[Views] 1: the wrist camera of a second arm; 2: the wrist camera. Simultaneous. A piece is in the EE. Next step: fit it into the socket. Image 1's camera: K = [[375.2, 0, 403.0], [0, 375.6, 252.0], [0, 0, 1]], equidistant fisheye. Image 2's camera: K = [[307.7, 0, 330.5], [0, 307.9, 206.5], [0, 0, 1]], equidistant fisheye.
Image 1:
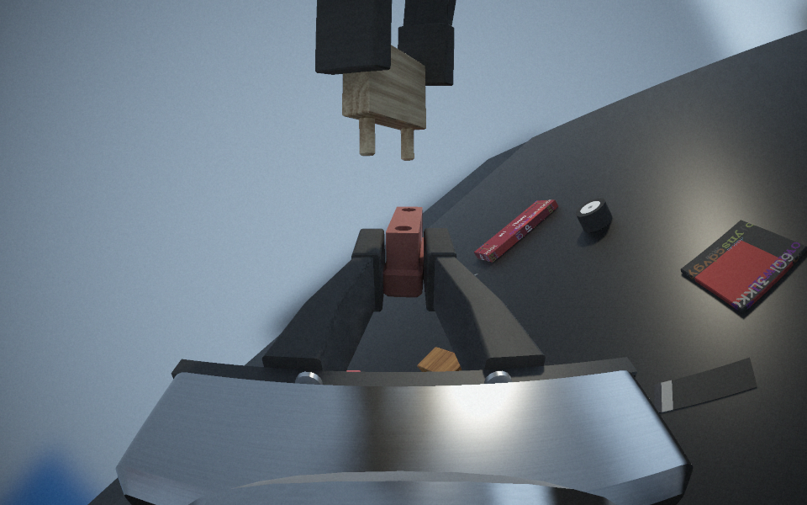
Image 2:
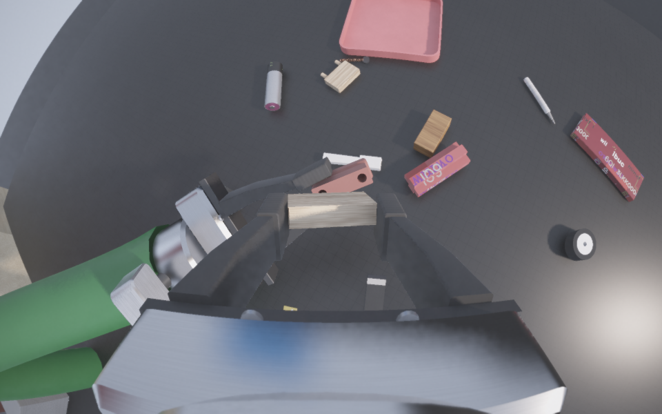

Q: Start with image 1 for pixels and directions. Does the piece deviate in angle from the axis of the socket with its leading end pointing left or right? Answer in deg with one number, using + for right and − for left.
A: 0
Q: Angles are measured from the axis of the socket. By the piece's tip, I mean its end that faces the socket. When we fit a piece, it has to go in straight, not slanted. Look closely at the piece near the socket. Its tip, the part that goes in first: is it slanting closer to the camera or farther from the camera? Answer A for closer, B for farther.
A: A
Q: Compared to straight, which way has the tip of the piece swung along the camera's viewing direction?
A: Toward the camera
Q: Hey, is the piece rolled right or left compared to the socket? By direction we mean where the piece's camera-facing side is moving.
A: left
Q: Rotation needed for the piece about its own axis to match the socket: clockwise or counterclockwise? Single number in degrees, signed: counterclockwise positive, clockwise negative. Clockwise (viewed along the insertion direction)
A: +23
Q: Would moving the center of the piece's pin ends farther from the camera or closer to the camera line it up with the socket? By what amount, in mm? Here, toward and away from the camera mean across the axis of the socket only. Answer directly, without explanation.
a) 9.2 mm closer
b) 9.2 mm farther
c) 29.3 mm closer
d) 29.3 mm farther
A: b
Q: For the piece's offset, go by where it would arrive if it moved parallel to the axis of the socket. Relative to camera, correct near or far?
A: Far
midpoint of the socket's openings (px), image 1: [406, 218]
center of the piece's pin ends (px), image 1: [389, 158]
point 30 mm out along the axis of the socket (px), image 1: [406, 139]
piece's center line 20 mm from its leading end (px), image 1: [388, 101]
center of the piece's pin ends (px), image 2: [323, 196]
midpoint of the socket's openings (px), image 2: [342, 186]
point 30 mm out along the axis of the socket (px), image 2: [343, 201]
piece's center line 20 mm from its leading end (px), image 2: [328, 205]
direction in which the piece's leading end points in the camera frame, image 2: [-0.14, -0.26, 0.96]
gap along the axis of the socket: 24.1 mm
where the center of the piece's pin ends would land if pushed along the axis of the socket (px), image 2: [324, 184]
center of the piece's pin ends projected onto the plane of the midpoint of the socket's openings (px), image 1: [390, 224]
